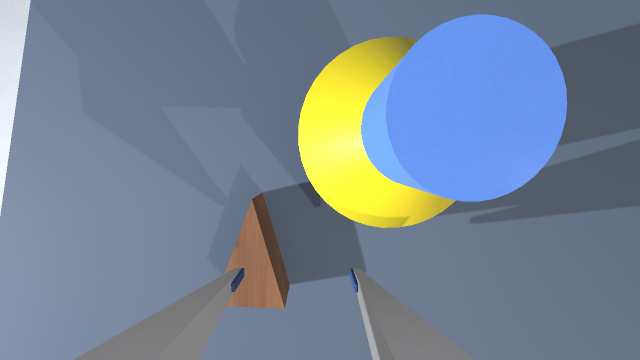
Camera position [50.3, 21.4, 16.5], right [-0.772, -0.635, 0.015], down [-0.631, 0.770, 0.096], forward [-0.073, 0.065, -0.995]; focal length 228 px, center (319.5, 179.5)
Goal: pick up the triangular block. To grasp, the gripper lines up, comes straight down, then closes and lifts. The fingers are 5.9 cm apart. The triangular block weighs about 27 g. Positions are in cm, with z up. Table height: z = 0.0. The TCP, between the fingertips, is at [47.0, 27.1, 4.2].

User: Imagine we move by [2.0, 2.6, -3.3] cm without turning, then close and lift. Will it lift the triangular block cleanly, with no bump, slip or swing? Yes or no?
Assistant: Yes

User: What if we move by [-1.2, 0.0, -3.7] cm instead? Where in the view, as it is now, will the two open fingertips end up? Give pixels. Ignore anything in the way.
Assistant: [274, 256] and [355, 256]
